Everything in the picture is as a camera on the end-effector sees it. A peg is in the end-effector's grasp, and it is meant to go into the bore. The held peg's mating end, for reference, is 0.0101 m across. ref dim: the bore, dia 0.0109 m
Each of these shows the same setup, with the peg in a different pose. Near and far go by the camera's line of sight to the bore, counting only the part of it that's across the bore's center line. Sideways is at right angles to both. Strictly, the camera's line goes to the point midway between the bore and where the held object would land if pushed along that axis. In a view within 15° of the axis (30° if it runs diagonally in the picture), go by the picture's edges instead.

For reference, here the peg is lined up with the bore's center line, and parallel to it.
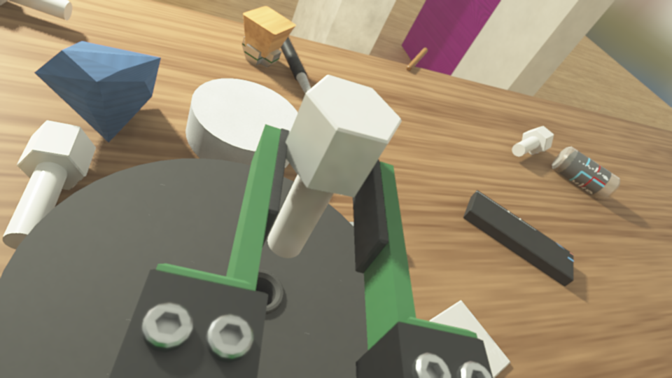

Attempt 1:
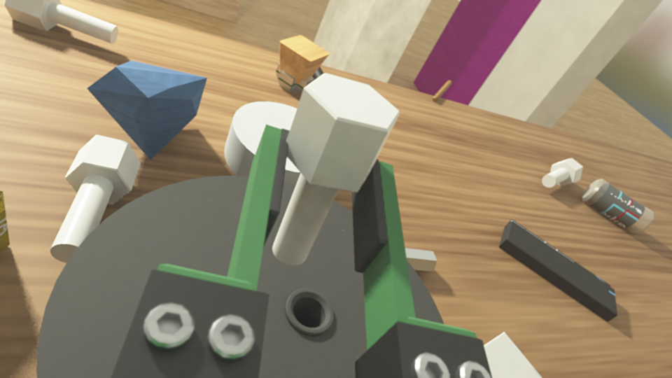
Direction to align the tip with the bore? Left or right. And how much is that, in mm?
14.1 mm right
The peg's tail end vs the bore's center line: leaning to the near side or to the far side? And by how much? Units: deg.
0°
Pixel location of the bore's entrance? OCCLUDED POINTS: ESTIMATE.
(310, 310)

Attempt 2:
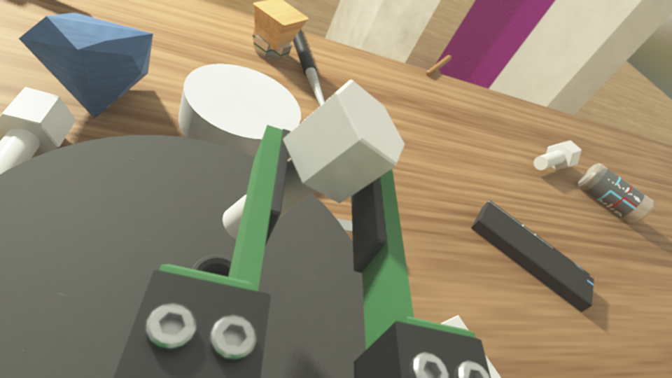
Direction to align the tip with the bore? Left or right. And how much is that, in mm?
0.1 mm left
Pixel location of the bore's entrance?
(218, 276)

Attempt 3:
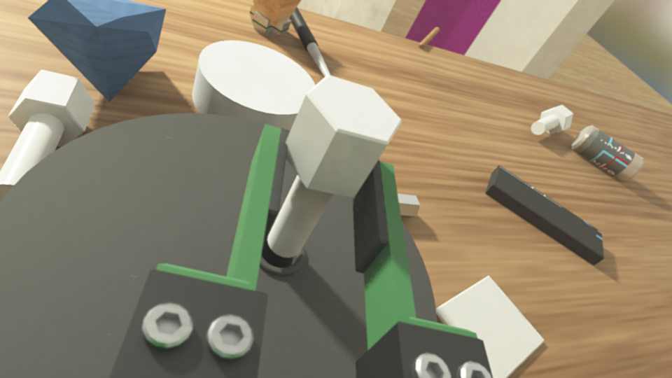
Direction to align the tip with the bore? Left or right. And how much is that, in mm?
0.3 mm left
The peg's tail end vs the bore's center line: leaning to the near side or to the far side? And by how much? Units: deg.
0°
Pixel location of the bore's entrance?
(280, 249)

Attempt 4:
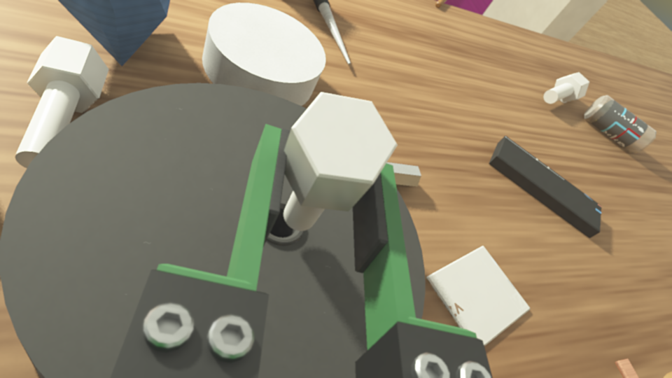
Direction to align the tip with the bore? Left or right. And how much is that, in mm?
4.2 mm left
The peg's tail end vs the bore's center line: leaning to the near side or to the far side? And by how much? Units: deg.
16° to the near side
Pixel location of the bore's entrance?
(281, 220)

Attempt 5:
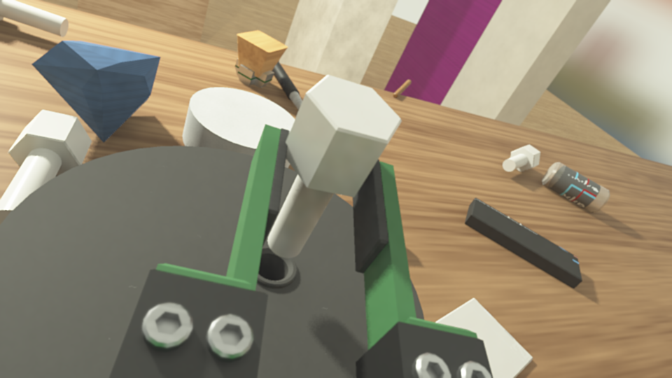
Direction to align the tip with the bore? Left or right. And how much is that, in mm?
0.8 mm left
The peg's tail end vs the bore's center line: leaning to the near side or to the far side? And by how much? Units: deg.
8° to the near side
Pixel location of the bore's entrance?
(272, 264)

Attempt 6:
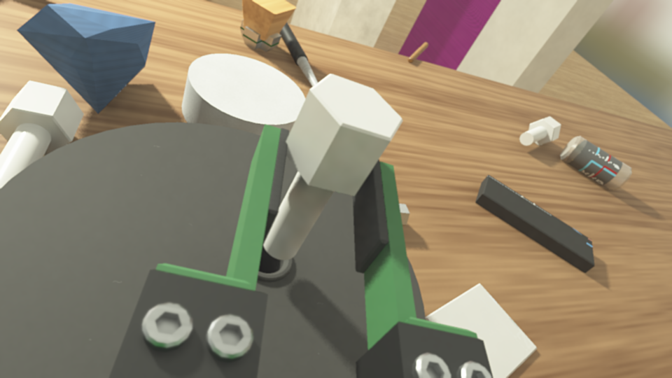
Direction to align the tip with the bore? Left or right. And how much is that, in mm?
2.2 mm left
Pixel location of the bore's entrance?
(266, 255)

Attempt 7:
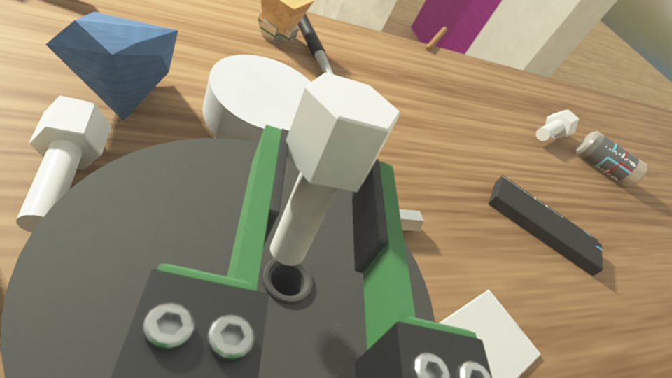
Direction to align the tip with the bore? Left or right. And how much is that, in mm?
4.4 mm right
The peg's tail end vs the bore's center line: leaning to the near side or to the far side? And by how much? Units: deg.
7° to the far side
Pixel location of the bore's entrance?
(289, 277)
